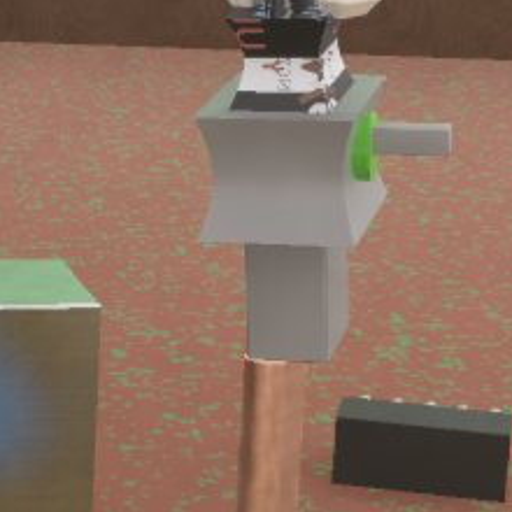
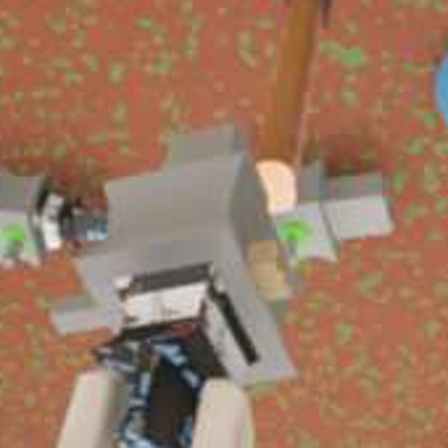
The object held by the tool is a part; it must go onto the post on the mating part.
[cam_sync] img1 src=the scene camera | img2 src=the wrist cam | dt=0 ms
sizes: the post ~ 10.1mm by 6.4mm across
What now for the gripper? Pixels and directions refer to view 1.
Swing the part's tail end 5 degrees to the right and 4 degrees away from the viewer, pivoting on its leading end. Twist it 16 degrees clockwise, as seen from its tail end. Move the part 2.7 mm to the left and 9.2 mm away from the viewer. Then slide it straight on.
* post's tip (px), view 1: (276, 354)
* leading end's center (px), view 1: (298, 342)
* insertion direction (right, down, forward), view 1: [-0.05, 0.97, 0.24]
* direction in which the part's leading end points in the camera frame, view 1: [0.05, 0.95, 0.30]
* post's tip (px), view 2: (273, 187)
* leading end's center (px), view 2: (221, 168)
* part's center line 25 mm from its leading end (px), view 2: (196, 282)
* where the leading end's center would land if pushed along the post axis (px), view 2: (226, 149)
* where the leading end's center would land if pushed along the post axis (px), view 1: (296, 375)
